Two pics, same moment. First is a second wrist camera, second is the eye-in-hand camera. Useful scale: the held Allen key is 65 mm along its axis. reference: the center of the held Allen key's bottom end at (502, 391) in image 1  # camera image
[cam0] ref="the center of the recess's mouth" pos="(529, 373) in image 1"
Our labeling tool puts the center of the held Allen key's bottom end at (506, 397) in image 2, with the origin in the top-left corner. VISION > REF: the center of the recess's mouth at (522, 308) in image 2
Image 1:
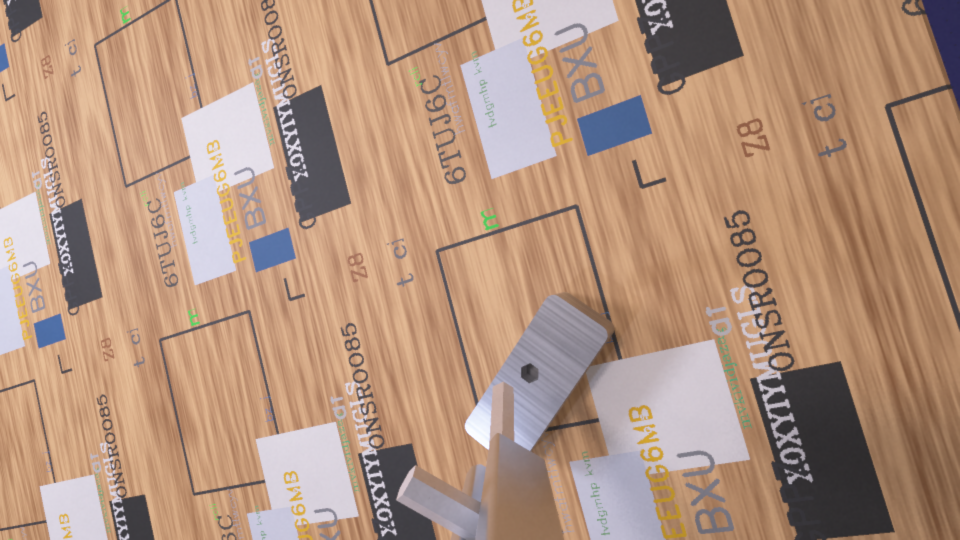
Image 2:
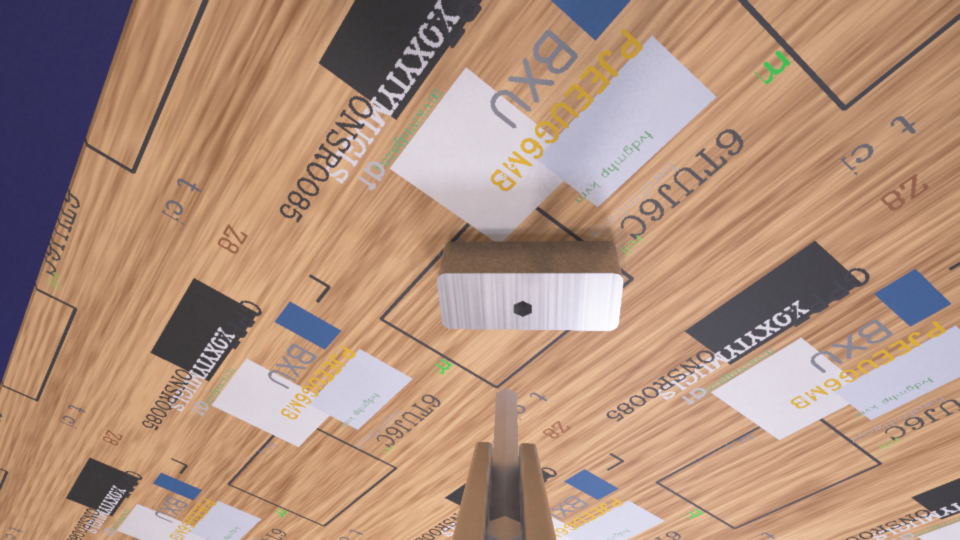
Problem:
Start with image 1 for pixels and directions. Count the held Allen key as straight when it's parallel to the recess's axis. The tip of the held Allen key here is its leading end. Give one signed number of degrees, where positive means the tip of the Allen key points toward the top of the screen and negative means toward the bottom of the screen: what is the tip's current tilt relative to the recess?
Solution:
14
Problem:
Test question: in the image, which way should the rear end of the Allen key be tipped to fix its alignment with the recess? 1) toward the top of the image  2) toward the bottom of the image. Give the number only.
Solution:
1
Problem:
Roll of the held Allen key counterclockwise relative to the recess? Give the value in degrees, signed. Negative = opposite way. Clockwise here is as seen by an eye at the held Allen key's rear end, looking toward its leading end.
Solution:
-2
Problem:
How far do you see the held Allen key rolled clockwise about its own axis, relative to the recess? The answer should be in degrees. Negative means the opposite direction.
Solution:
2
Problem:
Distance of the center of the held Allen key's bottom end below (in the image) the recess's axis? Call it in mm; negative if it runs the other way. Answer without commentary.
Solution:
-2.9
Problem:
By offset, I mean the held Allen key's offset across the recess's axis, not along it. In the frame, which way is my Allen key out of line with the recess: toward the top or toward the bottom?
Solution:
top
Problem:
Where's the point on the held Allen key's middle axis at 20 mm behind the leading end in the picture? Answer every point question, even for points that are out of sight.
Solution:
(502, 426)
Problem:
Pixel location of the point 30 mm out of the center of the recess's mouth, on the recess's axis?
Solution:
(505, 390)
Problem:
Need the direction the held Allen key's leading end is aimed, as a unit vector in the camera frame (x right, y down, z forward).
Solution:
[0.05, -0.25, 0.97]
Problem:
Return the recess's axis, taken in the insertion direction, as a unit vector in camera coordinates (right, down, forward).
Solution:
[0.35, -0.02, 0.94]
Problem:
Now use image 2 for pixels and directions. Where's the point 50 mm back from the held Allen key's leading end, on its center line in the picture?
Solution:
(505, 506)
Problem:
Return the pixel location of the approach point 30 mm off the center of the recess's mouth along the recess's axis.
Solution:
(521, 368)
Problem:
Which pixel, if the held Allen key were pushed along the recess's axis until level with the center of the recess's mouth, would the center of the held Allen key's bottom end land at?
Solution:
(510, 306)
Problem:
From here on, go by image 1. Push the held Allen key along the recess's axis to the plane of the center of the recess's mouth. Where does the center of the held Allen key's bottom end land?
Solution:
(538, 366)
